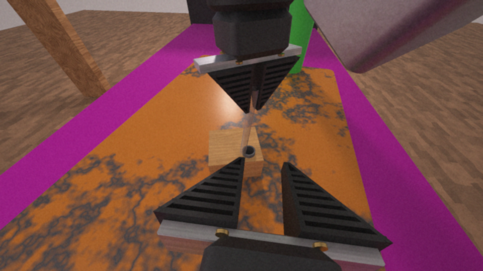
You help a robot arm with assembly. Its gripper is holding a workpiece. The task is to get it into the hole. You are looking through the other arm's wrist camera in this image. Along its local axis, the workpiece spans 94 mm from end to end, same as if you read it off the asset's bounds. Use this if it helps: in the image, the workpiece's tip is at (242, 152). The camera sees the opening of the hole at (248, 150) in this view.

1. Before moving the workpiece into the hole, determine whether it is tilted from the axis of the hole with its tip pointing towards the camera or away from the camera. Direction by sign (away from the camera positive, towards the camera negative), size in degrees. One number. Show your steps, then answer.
If it were straight, the workpiece would be seen about 38° from end-on
It's seen about 36° from end-on
Its top leans 38 - 36 = 2° towards the camera, so its tip points away from the camera
So: 2
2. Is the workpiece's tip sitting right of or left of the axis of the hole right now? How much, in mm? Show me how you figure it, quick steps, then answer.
Tip at (242, 152), hole at (248, 150)
Gap along the axis ≈ 0.6 mm
Pushed straight in, it lands at (242, 152)
Its miss has a component of 5.9 px left
Scale that way ≈ 0.77 px/mm
Offset = 5.9 / 0.77 = 7.7 mm
So: Left, 7.7 mm
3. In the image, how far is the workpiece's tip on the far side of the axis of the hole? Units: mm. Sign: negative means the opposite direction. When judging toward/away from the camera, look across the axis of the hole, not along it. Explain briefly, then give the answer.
Tip at (242, 152), hole at (248, 150)
Gap along the axis ≈ 0.6 mm
Pushed straight in, it lands at (242, 152)
Its miss has a component of 2.3 px towards the camera
Scale that way ≈ 0.61 px/mm
Offset = 2.3 / 0.61 = 3.8 mm
So: -3.8
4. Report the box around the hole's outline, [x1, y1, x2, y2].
[243, 146, 254, 154]
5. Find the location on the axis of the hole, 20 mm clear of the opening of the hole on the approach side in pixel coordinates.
(249, 140)
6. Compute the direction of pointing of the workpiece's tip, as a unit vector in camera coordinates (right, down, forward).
[-0.10, 0.66, 0.75]
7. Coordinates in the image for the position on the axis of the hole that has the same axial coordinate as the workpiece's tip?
(248, 150)
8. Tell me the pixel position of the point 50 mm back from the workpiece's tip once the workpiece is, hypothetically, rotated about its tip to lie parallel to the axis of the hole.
(243, 123)
